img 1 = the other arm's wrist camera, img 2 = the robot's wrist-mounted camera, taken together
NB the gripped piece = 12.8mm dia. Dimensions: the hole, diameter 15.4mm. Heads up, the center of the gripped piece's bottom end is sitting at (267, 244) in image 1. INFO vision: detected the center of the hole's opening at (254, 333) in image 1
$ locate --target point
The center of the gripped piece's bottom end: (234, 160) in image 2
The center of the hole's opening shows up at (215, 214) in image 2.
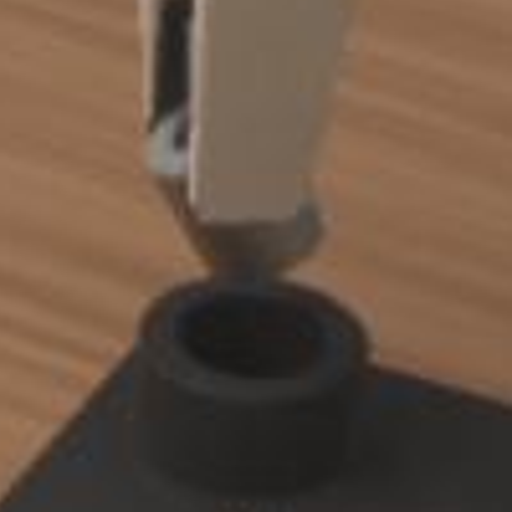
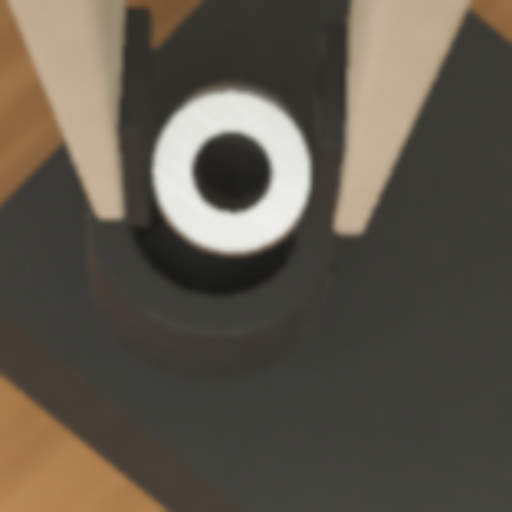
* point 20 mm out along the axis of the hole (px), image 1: (271, 158)
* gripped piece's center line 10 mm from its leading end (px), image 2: (232, 168)
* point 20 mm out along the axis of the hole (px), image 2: (230, 110)
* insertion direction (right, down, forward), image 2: [-0.15, 0.21, 0.97]
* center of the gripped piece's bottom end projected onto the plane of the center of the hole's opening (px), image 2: (226, 214)
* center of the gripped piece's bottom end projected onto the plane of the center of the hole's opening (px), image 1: (258, 338)
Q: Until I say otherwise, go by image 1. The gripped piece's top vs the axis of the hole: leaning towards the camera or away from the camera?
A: towards
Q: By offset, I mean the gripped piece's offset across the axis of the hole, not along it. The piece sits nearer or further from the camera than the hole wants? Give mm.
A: Nearer, 1 mm.
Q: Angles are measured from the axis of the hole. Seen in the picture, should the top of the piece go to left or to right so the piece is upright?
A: right
